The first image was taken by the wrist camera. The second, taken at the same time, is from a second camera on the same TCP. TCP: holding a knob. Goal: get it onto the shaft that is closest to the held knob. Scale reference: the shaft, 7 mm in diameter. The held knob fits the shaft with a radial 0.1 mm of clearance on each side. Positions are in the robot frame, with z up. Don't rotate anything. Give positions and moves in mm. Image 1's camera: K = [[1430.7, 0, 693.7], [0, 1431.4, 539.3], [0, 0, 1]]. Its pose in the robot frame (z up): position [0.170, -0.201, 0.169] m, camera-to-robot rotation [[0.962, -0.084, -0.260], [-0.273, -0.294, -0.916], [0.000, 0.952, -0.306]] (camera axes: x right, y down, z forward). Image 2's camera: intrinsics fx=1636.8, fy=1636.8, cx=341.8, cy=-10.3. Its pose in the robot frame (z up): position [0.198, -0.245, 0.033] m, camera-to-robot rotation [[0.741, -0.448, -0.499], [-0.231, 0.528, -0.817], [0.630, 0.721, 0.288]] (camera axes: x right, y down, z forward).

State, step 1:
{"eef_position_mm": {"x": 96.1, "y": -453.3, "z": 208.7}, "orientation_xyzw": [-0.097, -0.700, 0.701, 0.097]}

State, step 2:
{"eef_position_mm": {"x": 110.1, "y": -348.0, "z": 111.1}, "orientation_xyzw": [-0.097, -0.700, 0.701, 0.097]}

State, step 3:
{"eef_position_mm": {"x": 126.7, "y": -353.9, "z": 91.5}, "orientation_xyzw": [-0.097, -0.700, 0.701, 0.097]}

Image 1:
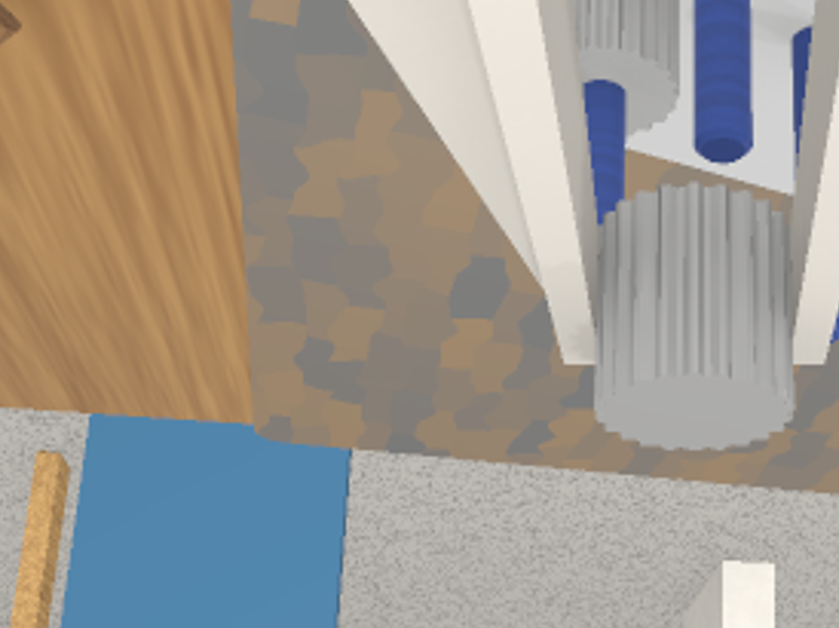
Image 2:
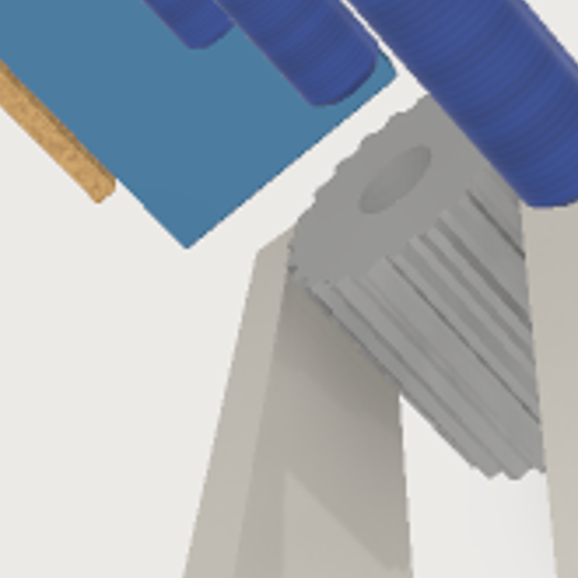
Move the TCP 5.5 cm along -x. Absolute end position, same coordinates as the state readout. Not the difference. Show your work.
Now at {"x": 126.7, "y": -353.9, "z": 91.5}
Move by {"x": -55.0, "y": 0.0, "z": 0.0}
x: 126.7 - 55.0 = 71.7
y: -353.9 + 0.0 = -353.9
z: 91.5 + 0.0 = 91.5
=> {"x": 71.7, "y": -353.9, "z": 91.5}

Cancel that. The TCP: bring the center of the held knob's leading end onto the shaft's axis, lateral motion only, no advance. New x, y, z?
{"x": 130.6, "y": -352.6, "z": 91.5}
